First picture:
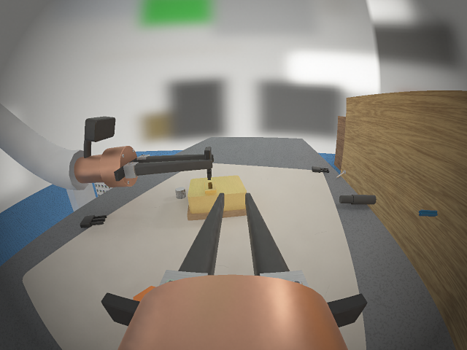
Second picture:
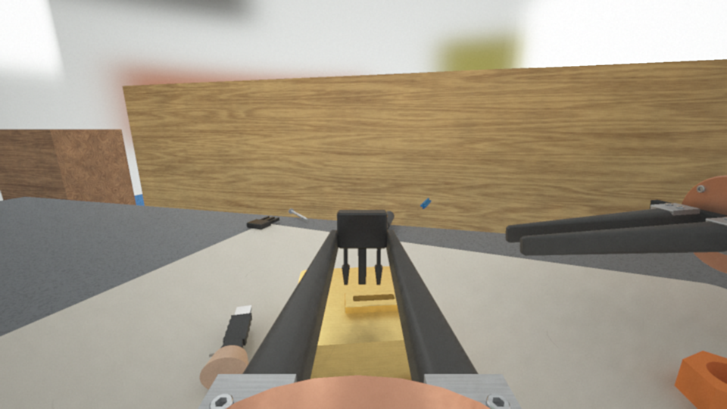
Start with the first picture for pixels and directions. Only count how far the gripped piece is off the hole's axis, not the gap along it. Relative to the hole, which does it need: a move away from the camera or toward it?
toward
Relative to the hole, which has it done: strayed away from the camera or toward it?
away
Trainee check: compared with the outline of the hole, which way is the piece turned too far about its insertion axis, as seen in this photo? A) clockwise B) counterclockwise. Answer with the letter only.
A
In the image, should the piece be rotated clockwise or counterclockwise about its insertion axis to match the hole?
counterclockwise
